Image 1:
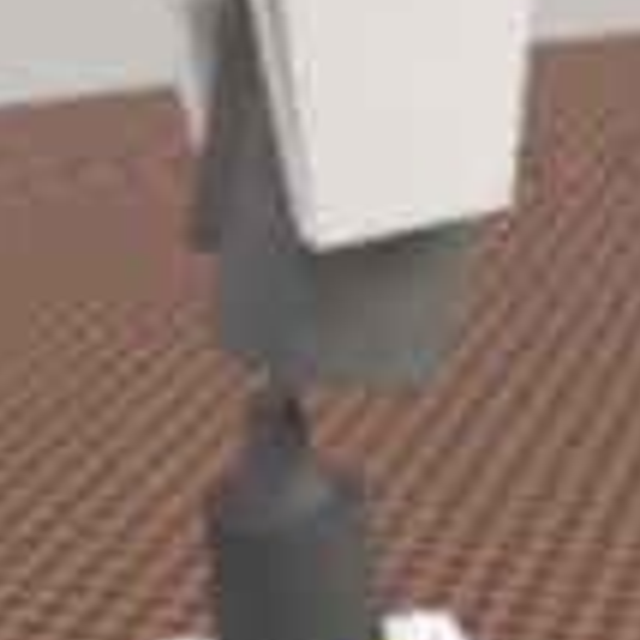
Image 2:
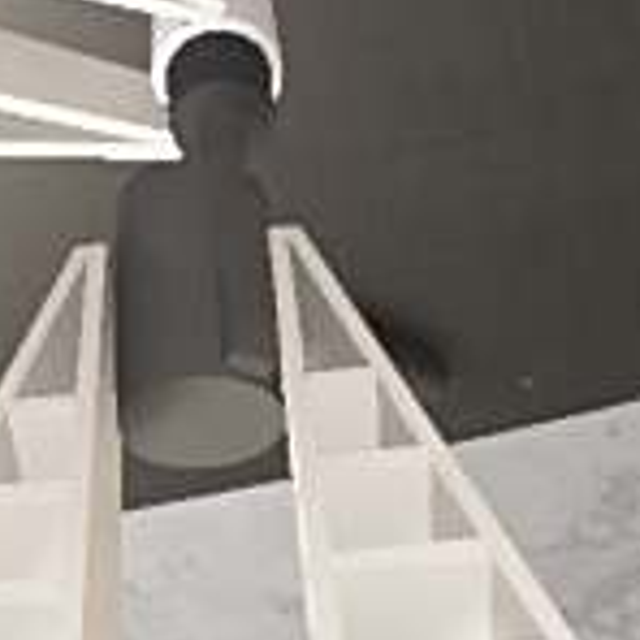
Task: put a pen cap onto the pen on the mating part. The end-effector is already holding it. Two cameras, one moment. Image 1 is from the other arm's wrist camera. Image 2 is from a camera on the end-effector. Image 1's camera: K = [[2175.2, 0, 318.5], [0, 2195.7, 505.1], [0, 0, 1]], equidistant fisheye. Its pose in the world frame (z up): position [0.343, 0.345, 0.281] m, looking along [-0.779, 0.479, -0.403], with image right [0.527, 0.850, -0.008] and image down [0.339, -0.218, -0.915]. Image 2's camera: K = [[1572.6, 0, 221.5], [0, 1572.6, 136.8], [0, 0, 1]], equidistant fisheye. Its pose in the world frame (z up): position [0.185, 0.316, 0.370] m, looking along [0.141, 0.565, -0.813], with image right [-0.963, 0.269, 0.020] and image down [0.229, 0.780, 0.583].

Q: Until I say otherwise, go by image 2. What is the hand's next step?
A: Tilt the pen cap's back end 17° closer to the camera, pivoting on its leading end. Shift the pen cap 4.2 mm right and 3.2 mm closer to the camera. Then slide it straight on.
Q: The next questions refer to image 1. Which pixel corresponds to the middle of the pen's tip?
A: [270, 394]
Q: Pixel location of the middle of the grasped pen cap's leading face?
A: [323, 354]
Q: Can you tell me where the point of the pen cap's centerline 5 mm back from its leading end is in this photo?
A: [335, 288]
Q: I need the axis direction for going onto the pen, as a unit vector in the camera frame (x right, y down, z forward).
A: [0.11, 0.91, 0.41]
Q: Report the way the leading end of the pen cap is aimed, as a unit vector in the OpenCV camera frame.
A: [-0.18, 0.93, 0.32]
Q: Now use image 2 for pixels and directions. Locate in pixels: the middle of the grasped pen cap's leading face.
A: [190, 205]
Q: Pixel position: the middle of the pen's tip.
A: [224, 162]
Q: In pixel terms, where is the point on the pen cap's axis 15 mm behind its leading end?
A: [195, 309]
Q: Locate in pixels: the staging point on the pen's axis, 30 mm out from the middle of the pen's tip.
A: [236, 315]
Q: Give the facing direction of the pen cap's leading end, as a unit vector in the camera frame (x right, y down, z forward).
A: [-0.05, -0.73, 0.68]
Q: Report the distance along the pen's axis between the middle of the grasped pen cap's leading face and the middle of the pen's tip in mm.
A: 3.8 mm
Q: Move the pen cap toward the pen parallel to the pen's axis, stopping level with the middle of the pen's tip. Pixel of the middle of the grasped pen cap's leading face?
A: [190, 187]
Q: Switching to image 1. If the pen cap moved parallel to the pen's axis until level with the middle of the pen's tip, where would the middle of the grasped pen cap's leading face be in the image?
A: [328, 403]
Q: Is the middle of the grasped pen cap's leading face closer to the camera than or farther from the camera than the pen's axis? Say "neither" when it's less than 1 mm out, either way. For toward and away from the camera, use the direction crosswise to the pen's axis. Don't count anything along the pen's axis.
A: Closer
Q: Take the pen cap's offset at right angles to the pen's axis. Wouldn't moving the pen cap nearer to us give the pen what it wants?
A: No
